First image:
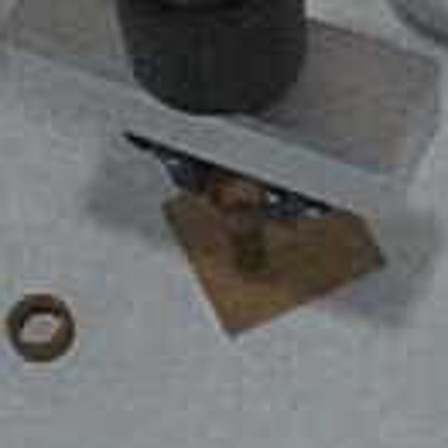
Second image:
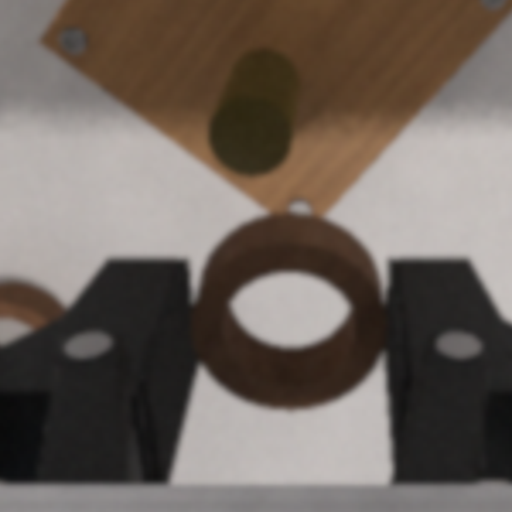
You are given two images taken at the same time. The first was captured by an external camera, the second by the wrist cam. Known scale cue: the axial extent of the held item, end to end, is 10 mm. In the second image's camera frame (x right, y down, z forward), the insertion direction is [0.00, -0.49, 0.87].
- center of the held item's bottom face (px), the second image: (291, 295)
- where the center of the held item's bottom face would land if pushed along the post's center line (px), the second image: (301, 194)
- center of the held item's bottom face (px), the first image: (243, 200)

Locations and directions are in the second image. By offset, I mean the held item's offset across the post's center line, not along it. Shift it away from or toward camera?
Toward

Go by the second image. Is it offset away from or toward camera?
Away
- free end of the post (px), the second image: (250, 137)
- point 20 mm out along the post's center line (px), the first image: (238, 190)

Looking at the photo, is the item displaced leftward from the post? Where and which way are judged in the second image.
No

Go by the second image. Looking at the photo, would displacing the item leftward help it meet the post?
Yes
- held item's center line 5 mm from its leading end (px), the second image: (290, 313)
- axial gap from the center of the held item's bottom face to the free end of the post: 34.7 mm
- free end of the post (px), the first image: (243, 216)
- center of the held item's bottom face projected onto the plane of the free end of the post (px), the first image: (251, 246)

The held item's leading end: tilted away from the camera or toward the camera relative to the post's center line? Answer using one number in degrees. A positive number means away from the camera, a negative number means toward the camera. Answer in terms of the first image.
0.0
